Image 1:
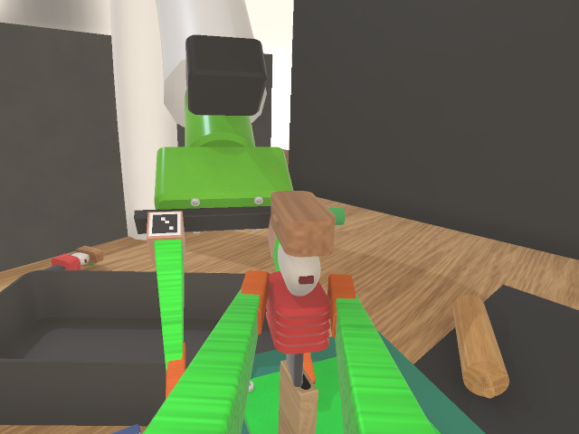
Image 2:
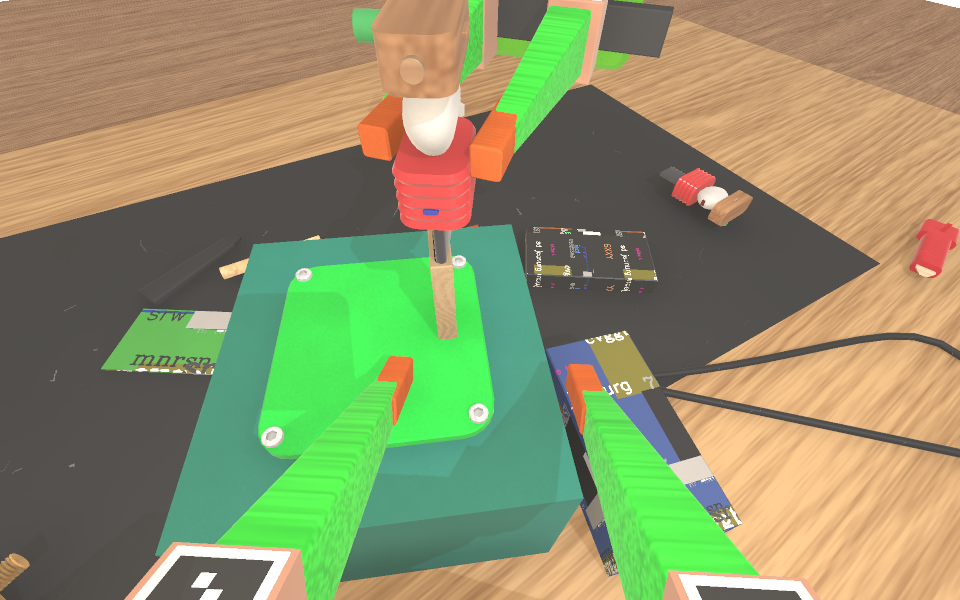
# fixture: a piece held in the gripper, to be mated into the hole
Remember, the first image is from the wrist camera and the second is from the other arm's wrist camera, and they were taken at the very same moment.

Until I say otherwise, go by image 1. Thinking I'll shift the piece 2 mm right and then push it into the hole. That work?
Not yet. Roll the piece 11 degrees counterclockwise, as seen from its upper end. Then make that move, and push it straight in.
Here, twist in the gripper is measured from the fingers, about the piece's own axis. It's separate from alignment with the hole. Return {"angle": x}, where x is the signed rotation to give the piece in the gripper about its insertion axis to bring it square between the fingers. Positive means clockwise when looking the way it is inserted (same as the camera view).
{"angle": 14}
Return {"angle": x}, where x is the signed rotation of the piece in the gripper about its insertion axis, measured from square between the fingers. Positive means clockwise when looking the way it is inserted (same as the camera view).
{"angle": -14}
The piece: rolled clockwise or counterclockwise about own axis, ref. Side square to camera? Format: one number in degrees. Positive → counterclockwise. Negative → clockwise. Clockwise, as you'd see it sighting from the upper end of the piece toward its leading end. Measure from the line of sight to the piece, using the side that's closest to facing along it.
14
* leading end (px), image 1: (293, 372)
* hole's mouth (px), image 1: (298, 374)
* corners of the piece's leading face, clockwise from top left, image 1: (285, 360), (293, 359), (302, 386), (294, 387)
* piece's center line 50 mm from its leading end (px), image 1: (299, 236)
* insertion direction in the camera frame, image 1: [-0.03, 0.95, 0.32]
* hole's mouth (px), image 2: (439, 245)
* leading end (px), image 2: (443, 246)
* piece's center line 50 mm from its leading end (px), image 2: (429, 62)
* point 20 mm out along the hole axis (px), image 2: (434, 186)
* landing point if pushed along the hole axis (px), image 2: (444, 247)
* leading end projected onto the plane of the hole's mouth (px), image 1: (293, 373)
